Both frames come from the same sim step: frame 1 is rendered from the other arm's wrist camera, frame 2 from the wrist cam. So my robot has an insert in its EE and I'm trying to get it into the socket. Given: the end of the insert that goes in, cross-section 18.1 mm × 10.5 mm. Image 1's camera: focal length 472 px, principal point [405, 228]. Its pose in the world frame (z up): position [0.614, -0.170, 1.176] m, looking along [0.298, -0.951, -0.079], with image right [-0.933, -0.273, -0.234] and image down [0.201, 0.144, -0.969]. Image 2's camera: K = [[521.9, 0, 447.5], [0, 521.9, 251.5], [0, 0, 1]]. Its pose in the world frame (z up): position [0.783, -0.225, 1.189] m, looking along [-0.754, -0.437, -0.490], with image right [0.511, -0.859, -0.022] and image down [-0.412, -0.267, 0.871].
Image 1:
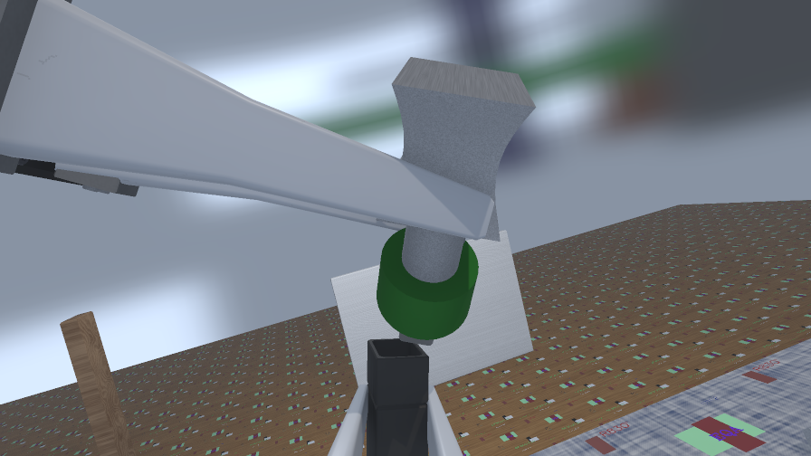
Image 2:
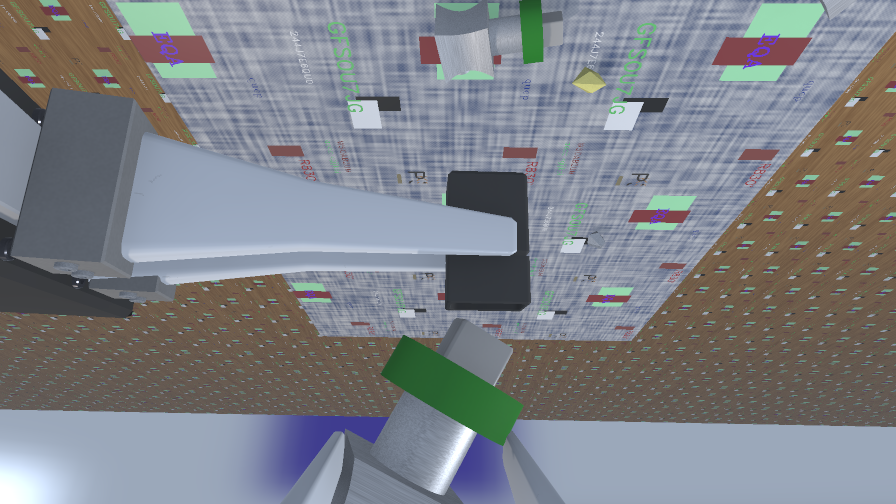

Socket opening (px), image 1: [396, 347]
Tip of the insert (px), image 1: [417, 325]
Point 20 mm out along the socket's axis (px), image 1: [396, 283]
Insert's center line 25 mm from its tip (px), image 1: [430, 258]
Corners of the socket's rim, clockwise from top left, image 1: [372, 340], [409, 338], [423, 355], [380, 357]
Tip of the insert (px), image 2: [484, 333]
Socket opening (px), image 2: [486, 307]
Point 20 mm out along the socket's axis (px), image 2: [486, 378]
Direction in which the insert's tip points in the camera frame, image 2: [0.50, -0.84, 0.21]
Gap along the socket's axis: 6.8 mm
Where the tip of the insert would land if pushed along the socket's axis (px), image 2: [484, 310]
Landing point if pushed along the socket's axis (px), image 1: [417, 346]

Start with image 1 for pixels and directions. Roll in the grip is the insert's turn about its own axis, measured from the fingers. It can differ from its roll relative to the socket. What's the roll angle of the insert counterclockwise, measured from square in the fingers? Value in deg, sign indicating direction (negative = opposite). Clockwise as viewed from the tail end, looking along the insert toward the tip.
-15

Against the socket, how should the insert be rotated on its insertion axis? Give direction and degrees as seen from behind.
Anticlockwise 16°

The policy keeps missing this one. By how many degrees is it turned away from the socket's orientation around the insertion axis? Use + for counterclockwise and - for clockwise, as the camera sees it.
-16°

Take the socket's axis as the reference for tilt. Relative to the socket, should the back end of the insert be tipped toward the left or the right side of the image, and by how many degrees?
Toward the left side, 7 degrees

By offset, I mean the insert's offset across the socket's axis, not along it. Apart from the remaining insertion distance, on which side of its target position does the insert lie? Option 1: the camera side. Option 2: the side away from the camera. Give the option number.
2

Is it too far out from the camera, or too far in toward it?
Too far out from the camera, 1.5 mm.

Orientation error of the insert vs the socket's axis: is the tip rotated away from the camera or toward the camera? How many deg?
Away, 28°

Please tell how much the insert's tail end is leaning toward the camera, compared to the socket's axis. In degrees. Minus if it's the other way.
28
